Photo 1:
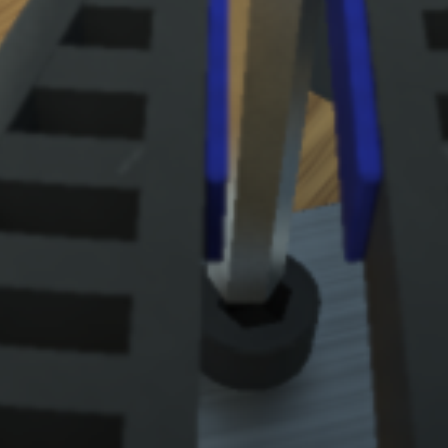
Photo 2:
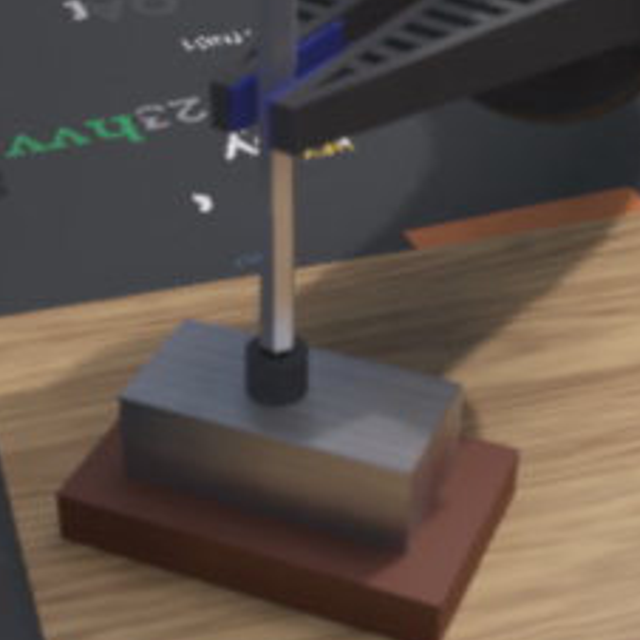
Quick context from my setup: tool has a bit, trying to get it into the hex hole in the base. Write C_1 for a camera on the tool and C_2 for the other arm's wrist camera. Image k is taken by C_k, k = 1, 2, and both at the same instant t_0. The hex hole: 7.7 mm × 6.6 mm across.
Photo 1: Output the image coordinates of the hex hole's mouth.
(254, 298)
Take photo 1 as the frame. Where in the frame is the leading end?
(245, 277)
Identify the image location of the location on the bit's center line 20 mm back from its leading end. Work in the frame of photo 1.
(255, 172)
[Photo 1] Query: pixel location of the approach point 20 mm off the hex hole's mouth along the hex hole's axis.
(265, 197)
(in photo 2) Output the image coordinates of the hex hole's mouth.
(276, 348)
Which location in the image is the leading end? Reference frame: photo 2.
(277, 343)
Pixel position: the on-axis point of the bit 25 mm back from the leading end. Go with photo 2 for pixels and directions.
(276, 233)
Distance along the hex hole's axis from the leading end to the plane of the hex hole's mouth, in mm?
2.3 mm
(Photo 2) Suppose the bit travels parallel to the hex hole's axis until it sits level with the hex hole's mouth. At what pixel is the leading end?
(277, 352)
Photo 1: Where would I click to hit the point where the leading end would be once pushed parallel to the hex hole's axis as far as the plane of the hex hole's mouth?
(244, 288)
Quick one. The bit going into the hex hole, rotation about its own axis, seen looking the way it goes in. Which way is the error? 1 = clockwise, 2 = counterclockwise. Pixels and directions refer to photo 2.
1
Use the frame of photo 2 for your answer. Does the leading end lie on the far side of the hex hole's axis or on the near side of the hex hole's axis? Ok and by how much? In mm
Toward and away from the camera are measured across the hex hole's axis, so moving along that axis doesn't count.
1.6 mm to the near side
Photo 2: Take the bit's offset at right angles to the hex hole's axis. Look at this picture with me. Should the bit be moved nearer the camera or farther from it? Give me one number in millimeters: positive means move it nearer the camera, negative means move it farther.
-1.6 mm
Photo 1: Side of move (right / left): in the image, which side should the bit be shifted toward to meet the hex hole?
Right
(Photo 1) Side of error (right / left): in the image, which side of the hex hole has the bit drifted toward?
Left
